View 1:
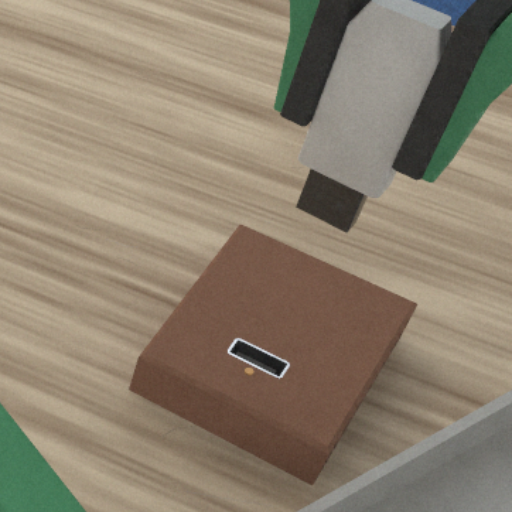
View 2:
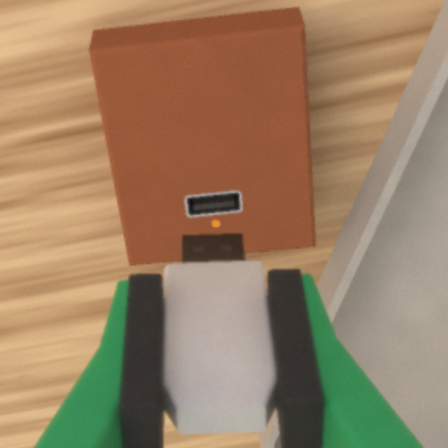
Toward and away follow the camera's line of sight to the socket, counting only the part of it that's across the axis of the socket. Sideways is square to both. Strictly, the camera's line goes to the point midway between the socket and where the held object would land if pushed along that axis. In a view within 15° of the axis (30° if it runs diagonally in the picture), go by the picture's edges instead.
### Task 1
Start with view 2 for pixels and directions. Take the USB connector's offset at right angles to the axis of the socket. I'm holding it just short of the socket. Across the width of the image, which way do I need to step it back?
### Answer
To the right.
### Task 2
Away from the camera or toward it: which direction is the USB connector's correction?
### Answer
Away from the camera.
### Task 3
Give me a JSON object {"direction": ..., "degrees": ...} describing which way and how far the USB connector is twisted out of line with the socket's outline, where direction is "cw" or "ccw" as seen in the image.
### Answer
{"direction": "cw", "degrees": 5}
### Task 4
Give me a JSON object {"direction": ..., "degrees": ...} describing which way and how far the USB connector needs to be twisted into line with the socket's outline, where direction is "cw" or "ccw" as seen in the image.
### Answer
{"direction": "ccw", "degrees": 5}
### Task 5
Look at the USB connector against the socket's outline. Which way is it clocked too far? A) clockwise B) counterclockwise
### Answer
A
